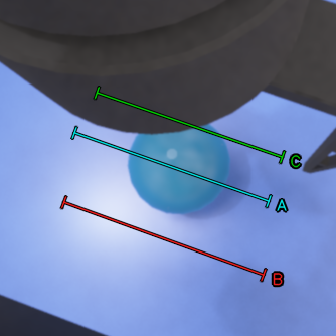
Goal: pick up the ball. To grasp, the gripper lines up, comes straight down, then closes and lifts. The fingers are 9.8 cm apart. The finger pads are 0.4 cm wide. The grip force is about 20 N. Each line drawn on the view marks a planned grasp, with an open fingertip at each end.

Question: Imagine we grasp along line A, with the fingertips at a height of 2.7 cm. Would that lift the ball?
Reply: Yes
